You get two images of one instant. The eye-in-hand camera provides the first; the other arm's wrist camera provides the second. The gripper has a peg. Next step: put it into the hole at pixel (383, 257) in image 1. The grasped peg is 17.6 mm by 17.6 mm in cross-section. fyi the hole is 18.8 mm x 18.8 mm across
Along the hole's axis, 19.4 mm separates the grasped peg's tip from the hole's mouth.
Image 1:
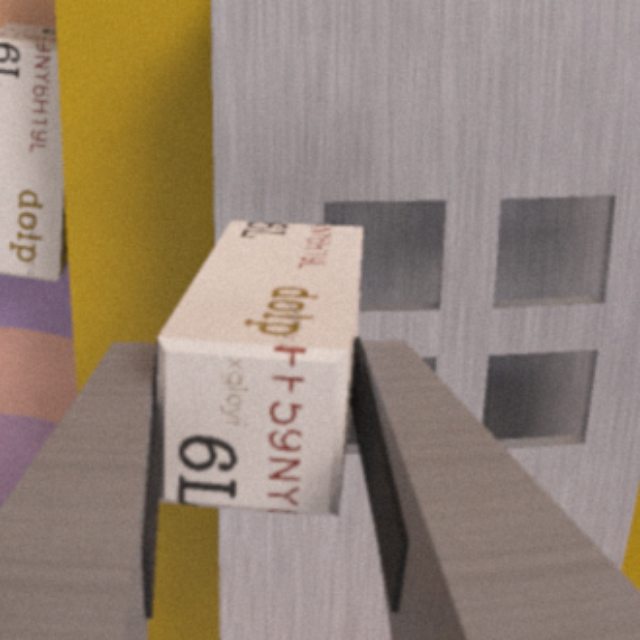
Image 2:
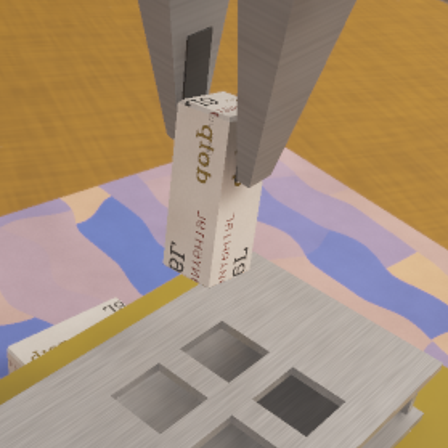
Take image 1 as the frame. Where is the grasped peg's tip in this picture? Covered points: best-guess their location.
(295, 284)
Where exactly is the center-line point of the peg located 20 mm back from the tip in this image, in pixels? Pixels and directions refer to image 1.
(280, 333)
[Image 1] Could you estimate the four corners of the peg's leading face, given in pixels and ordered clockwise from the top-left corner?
(239, 226), (355, 231), (350, 341), (236, 334)
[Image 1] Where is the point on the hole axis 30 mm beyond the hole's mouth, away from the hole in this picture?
(404, 347)
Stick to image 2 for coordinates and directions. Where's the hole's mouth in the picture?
(225, 350)
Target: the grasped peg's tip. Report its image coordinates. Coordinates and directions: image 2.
(206, 269)
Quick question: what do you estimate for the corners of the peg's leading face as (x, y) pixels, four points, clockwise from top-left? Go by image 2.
(167, 266), (204, 252), (244, 272), (208, 288)
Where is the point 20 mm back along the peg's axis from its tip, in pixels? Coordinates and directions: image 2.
(213, 205)
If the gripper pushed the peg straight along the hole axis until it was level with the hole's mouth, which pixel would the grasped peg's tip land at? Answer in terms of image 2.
(199, 320)
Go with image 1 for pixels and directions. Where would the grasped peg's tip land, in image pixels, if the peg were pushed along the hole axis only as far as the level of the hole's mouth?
(293, 232)
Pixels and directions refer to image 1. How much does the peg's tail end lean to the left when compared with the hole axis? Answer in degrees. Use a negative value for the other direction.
5
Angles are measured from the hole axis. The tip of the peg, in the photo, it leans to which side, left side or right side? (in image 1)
right
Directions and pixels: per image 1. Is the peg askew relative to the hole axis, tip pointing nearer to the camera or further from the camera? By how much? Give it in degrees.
8° further
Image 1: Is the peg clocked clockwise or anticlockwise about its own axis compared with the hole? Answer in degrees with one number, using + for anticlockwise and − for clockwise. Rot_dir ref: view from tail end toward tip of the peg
-1
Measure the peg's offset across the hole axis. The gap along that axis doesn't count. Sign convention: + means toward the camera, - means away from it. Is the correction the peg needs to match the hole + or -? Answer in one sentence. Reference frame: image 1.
The correction is -.
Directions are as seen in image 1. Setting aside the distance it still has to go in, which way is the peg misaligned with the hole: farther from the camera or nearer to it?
Nearer
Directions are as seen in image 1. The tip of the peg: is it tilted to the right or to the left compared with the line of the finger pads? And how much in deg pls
10° right
